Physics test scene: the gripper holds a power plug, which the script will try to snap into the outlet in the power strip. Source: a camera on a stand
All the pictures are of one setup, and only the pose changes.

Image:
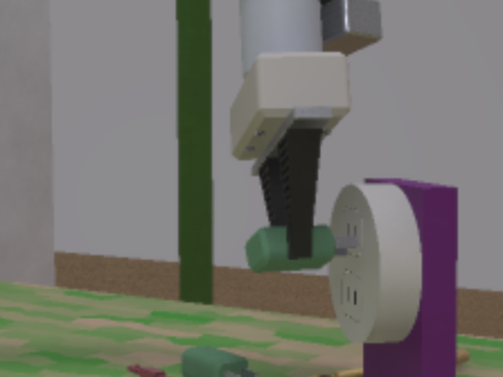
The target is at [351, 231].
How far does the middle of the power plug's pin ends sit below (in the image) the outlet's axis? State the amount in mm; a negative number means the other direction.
7.5

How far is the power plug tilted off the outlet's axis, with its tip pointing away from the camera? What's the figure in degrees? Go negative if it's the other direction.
11

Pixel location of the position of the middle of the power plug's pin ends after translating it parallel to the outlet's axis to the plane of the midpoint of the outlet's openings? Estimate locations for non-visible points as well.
[357, 245]

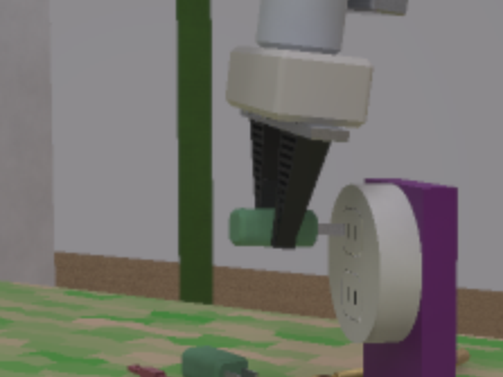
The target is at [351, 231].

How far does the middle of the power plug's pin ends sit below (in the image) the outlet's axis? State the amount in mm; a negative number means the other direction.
-1.4

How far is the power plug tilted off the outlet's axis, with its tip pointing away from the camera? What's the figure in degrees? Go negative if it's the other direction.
3

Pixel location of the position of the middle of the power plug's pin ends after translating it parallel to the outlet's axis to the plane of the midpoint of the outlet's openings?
[359, 228]

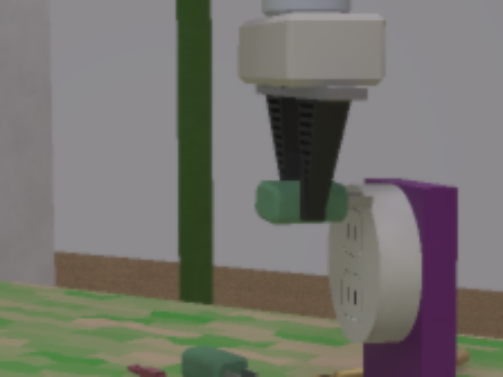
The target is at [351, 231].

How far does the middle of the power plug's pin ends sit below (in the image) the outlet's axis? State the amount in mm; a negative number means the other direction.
-16.8

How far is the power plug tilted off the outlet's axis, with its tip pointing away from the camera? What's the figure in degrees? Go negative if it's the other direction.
11

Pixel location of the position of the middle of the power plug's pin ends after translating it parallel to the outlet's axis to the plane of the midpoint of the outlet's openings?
[368, 199]

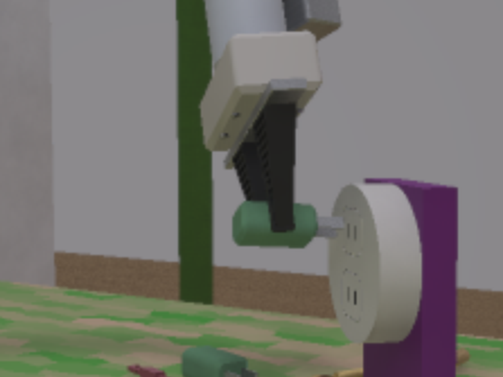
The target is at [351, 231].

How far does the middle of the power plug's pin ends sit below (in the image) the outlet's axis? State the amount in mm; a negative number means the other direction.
-2.4

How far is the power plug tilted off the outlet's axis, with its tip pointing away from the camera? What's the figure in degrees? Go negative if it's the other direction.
1

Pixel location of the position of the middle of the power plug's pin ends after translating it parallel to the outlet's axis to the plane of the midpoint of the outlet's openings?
[349, 227]
